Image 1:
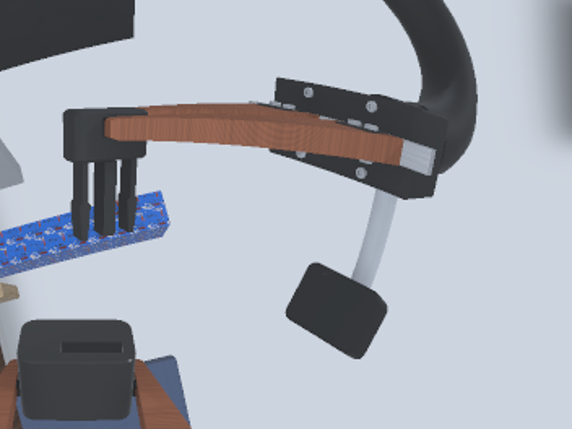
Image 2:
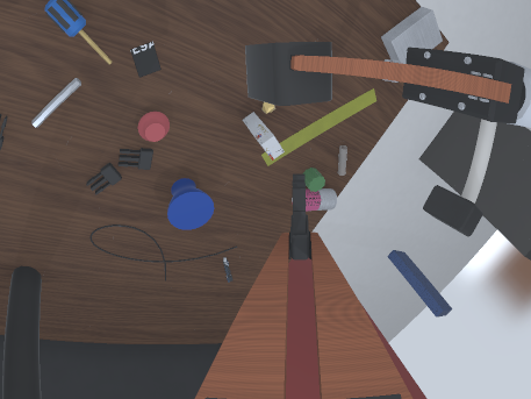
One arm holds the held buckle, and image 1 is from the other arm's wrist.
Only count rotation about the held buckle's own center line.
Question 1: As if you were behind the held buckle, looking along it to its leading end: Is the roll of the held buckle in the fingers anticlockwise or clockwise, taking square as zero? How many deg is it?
0°
